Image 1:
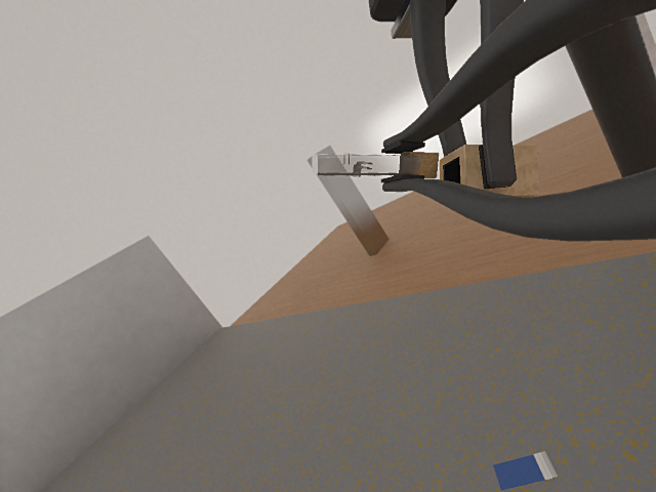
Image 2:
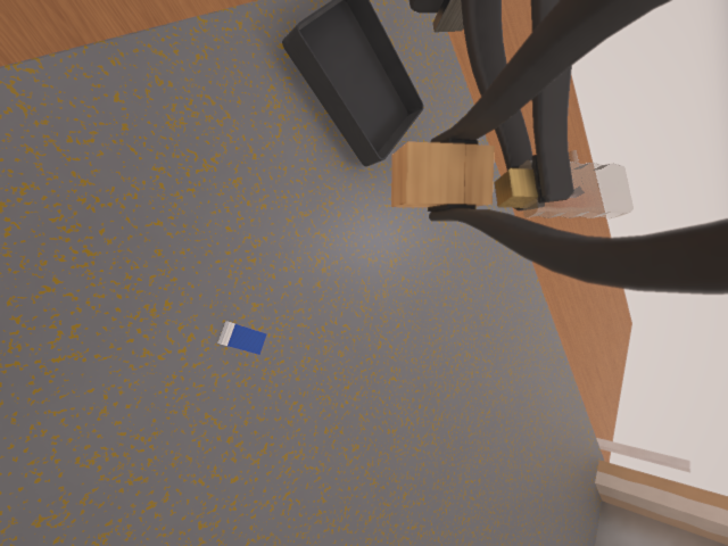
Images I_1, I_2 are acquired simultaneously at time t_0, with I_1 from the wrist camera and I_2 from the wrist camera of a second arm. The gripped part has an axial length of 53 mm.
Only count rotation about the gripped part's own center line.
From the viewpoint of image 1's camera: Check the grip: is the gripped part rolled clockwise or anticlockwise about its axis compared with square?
clockwise

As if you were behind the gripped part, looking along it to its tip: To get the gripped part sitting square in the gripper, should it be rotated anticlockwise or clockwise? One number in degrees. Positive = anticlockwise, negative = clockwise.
+10

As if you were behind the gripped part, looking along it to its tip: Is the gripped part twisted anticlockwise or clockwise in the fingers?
clockwise

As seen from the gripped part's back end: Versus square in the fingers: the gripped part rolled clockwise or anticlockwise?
clockwise

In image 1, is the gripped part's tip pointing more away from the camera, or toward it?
away
